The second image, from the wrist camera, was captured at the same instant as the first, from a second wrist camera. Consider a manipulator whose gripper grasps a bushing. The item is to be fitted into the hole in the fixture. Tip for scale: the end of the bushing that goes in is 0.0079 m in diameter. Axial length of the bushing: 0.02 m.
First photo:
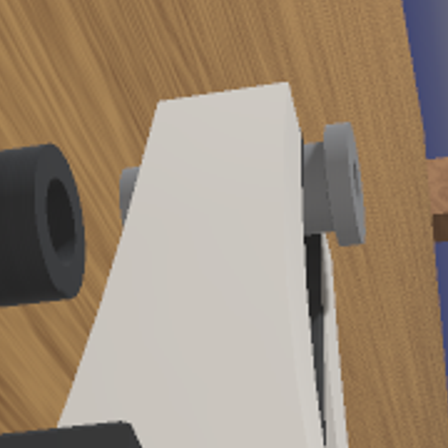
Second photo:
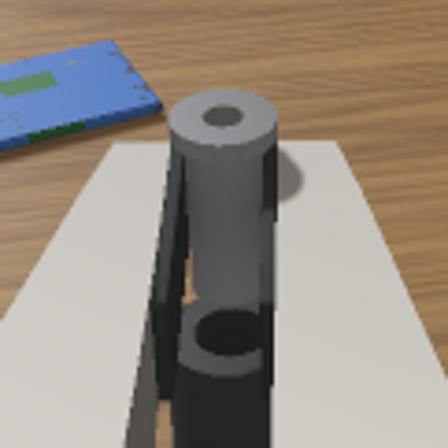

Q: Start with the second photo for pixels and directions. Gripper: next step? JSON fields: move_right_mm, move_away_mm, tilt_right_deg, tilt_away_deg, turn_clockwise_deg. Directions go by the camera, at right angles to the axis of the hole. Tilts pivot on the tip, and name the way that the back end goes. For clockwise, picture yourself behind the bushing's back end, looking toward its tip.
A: {"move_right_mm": 0.0, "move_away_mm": 0.0, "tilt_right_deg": 0, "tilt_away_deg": 0, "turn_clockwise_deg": 0}
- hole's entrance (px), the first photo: [61, 221]
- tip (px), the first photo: [131, 212]
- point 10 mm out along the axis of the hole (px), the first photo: [167, 207]
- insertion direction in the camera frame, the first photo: [-0.97, 0.11, 0.21]
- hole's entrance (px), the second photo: [231, 331]
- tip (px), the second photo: [229, 282]
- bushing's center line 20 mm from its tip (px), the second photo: [223, 119]
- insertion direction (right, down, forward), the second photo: [0.00, 0.85, 0.53]
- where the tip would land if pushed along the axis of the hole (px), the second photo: [231, 331]
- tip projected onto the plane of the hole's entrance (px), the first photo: [61, 221]
